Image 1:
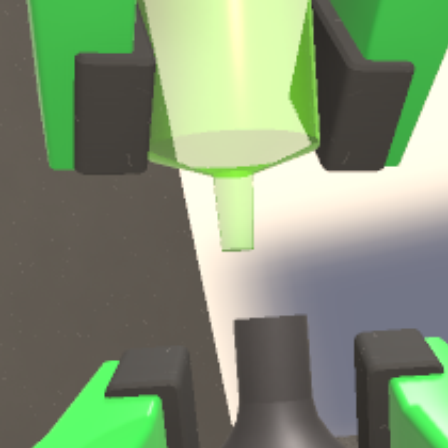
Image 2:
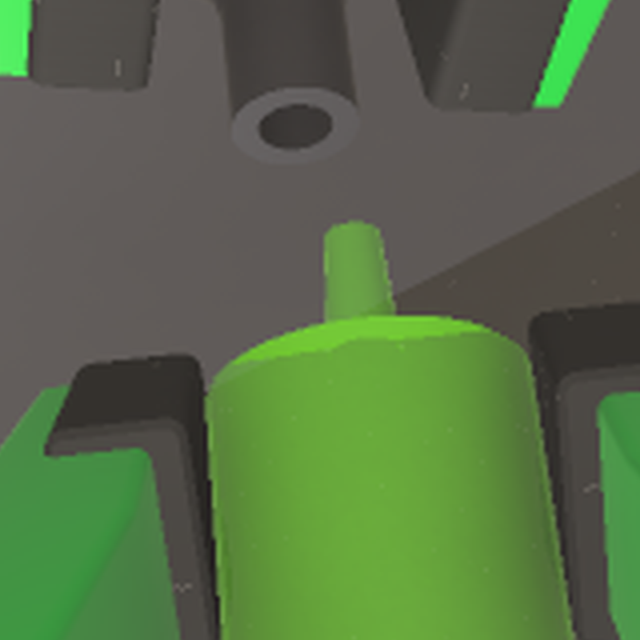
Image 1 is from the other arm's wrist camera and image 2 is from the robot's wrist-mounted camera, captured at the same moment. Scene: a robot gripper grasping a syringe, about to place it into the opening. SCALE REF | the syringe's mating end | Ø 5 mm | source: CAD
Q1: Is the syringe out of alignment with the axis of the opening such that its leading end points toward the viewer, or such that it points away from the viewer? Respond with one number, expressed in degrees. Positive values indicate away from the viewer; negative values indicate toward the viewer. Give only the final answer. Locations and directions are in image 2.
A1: -1
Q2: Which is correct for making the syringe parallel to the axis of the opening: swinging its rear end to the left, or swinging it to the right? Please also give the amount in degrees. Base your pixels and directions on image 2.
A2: Right, 1°
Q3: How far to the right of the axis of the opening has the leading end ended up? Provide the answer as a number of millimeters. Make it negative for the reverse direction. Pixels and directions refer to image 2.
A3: 3
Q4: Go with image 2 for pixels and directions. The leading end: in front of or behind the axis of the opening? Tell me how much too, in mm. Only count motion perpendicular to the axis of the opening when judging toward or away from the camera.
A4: Behind, 2 mm
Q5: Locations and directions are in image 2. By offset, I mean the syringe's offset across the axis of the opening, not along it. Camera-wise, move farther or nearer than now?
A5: Nearer
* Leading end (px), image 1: (237, 249)
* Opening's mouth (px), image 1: (270, 317)
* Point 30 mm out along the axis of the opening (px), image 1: (252, 71)
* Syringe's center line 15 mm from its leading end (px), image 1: (229, 128)
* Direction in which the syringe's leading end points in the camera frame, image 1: [0.07, 1.00, 0.06]
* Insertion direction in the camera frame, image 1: [0.07, 0.99, 0.07]
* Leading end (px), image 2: (351, 237)
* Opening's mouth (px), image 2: (295, 127)
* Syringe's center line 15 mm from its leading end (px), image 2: (373, 430)
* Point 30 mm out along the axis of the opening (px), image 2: (338, 513)
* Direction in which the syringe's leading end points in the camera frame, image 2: [-0.09, -0.91, 0.39]
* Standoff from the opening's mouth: 9 mm
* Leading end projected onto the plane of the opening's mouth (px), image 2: (339, 136)
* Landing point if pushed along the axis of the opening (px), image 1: (242, 319)
